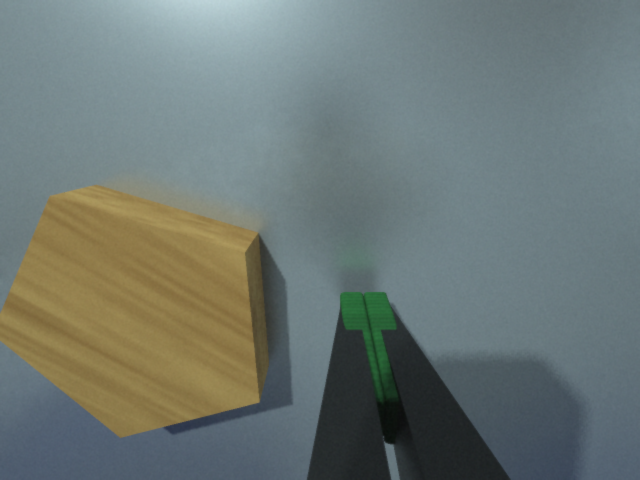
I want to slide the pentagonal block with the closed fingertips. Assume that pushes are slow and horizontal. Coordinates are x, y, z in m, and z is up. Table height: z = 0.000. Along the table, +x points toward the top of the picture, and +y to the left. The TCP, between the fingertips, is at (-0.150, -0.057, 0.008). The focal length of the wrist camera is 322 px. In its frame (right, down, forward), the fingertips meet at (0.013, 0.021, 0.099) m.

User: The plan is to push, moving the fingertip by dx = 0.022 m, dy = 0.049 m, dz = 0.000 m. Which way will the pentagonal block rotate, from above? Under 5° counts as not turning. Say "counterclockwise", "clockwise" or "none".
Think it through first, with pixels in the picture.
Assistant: The push goes from (362, 308) to (198, 240).
In the picture, it goes mostly left.
The center of mass is at (150, 317).
The push's line passes above the center of mass.
Pushing left, above the center of mass, turns it counterclockwise.
Answer: counterclockwise

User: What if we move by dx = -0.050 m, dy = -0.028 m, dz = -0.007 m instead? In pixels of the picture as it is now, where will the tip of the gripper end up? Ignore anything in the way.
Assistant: (428, 415)
